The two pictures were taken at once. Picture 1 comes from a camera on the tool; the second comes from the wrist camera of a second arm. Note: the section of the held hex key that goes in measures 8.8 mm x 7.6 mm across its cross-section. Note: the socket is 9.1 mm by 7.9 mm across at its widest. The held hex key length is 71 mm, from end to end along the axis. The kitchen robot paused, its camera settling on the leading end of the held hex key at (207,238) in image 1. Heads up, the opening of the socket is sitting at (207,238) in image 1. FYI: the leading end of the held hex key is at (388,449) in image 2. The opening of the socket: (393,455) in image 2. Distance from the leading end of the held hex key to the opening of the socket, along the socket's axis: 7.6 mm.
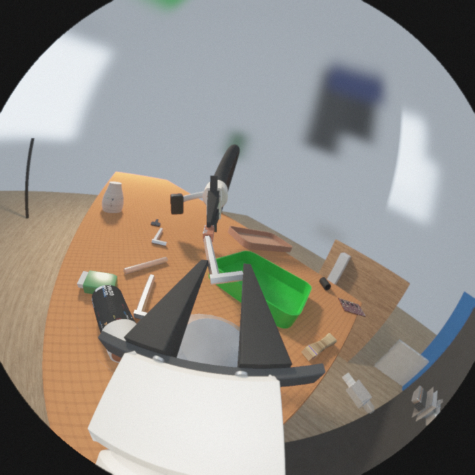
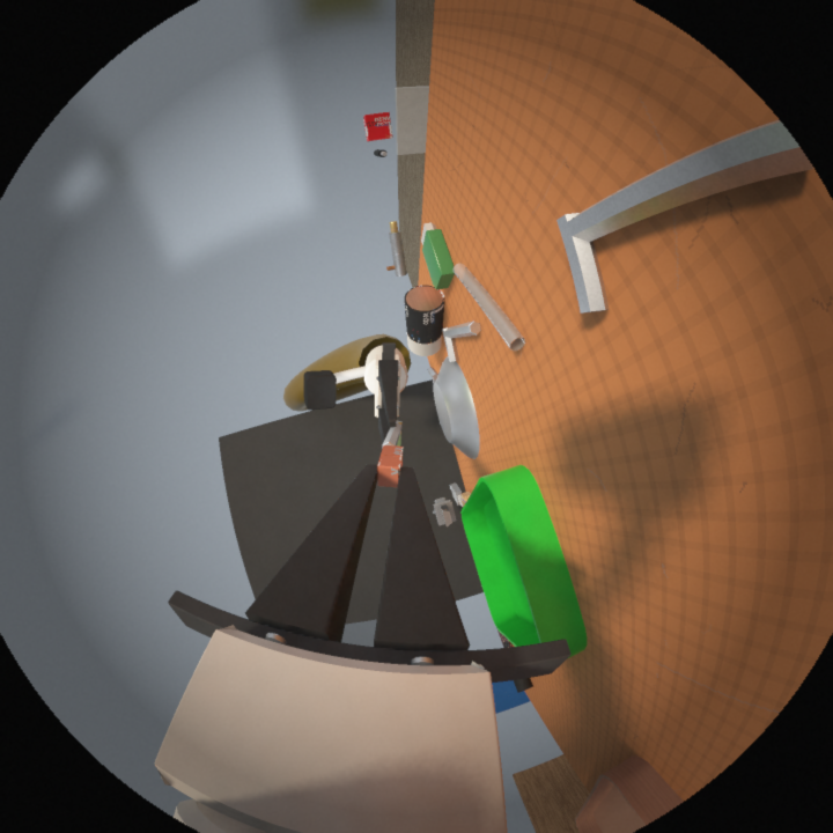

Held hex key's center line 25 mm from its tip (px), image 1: (209,251)
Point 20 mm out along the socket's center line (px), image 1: (206,247)
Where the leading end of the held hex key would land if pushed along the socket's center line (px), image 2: (386,454)
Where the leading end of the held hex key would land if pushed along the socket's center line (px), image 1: (207,235)

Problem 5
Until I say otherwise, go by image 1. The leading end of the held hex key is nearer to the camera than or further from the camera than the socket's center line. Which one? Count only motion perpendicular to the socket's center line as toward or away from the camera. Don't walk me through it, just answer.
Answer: Nearer
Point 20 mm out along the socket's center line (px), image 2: (396,440)
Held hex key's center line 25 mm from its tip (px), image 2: (392,439)

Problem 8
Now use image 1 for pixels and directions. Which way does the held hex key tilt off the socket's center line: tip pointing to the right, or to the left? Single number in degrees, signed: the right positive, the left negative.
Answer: -10

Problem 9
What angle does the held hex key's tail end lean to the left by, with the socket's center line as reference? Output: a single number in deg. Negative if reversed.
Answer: -10

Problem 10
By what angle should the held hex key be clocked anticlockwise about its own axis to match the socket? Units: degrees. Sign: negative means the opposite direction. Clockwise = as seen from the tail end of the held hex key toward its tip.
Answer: 0
